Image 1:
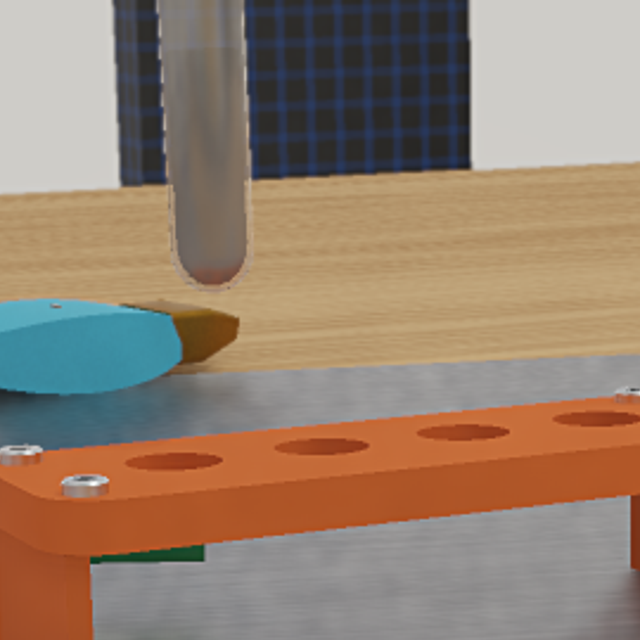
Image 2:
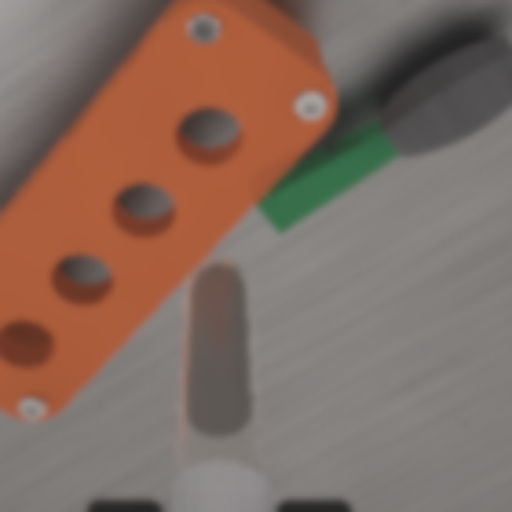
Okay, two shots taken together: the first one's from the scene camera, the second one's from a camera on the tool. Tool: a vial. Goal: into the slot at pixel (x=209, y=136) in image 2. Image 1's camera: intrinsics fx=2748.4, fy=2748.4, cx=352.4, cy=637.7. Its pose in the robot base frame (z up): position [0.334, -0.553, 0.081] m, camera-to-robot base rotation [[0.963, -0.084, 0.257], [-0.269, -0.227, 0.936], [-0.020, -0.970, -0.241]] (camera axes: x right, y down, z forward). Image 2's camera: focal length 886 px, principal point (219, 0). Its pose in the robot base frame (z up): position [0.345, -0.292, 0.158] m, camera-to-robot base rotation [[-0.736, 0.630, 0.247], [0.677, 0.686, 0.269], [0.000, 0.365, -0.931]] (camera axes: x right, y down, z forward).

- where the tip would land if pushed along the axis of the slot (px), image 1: (218, 442)
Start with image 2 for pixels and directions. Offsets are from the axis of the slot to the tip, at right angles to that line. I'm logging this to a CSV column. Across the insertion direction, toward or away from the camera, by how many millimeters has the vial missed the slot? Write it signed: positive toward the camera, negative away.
-14
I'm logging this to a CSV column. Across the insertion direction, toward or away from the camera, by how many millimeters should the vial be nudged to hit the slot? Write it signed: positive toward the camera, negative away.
14
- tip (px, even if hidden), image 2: (218, 270)
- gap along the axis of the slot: 0.019 m
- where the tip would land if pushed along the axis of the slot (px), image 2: (218, 203)
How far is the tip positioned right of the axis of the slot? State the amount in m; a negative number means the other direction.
+0.002
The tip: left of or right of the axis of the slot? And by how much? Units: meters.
0.002 m right
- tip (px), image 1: (214, 291)
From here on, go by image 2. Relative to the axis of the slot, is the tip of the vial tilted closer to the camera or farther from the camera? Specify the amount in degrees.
1.3° farther
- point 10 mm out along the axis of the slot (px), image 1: (170, 378)
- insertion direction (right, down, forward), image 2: [0.00, -0.36, 0.93]
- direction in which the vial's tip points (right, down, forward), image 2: [0.00, -0.34, 0.94]
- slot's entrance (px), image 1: (173, 461)
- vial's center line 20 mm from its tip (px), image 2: (218, 361)
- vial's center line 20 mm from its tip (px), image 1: (206, 126)
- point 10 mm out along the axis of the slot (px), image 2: (208, 167)
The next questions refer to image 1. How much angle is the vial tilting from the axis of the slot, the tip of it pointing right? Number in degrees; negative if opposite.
+0.8
